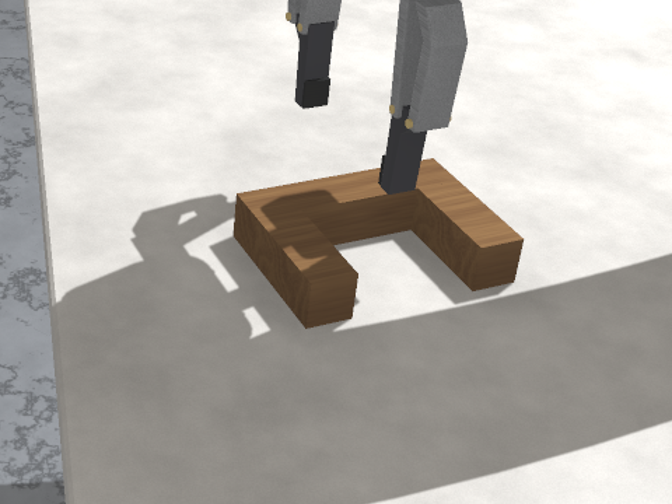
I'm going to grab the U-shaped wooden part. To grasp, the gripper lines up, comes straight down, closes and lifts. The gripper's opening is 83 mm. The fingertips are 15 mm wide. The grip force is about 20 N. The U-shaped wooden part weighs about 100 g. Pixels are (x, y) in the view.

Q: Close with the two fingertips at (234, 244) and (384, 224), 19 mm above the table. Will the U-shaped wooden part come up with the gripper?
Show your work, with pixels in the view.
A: Way in: clear.
The fingers overlap it by 8 mm from their tips.
Width at the pads: 26 mm
Once gripped, the pads press on it about 5° from head-on.
Weight: about 100 g
Center of mass: (365, 228), 47 mm horizontally from the middle of where it's gripped
The pads can hold that.
Answer: Yes.
